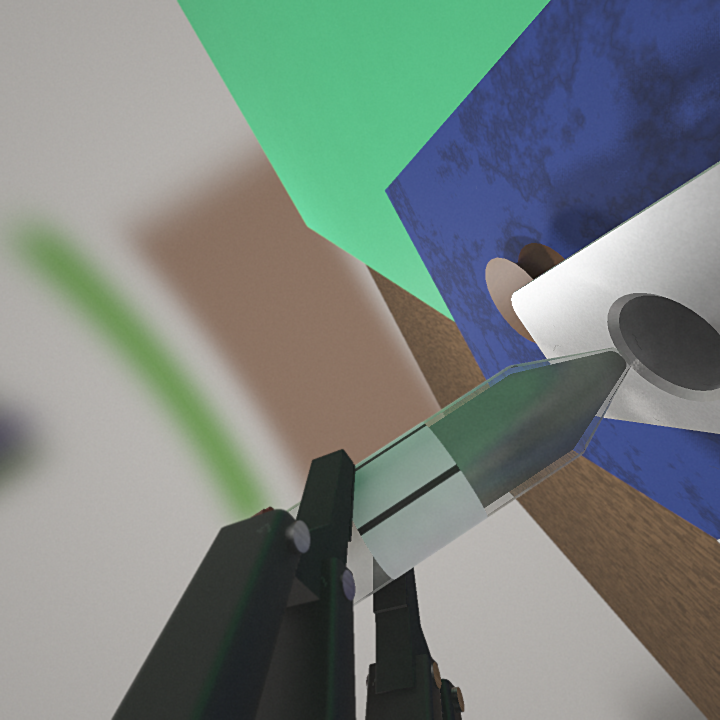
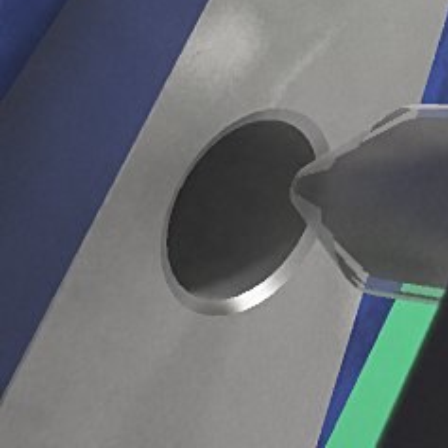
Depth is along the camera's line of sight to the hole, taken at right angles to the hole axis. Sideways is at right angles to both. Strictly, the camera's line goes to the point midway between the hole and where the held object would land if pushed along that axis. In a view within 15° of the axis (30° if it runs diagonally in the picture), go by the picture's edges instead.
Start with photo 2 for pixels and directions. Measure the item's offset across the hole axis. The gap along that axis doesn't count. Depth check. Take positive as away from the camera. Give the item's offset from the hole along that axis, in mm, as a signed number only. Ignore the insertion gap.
+2.9

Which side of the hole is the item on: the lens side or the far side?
the far side

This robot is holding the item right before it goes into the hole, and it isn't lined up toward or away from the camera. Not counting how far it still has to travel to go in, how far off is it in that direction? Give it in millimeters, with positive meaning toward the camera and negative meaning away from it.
-2.9 mm

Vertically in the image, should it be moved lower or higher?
Lower
